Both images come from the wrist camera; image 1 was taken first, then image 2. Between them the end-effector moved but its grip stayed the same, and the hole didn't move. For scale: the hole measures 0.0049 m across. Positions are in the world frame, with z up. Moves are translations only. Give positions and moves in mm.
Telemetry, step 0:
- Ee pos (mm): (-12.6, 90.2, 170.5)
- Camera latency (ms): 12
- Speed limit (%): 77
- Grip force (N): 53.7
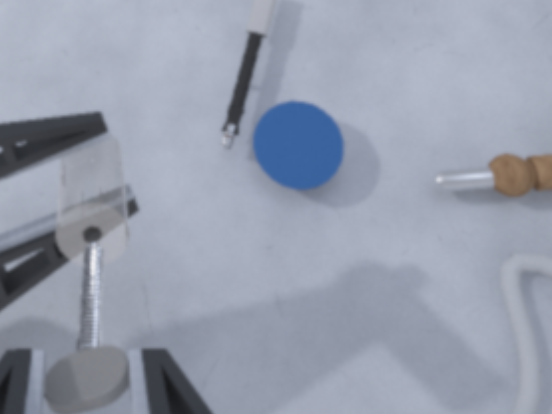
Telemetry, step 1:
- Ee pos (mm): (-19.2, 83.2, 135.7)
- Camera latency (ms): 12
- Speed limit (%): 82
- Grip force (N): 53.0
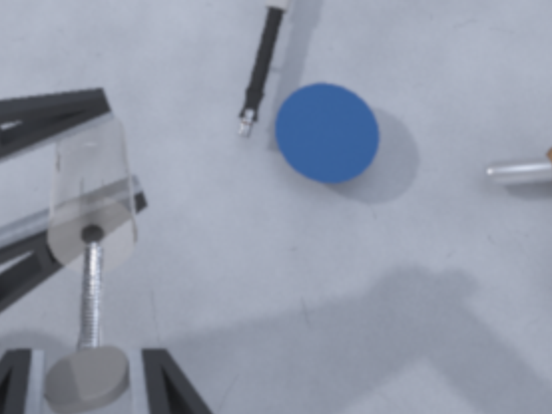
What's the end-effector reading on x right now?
-19.2
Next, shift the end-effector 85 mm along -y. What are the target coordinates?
(-19.2, -1.8, 135.7)
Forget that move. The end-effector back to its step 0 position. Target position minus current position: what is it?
(6.6, 7.0, 34.8)
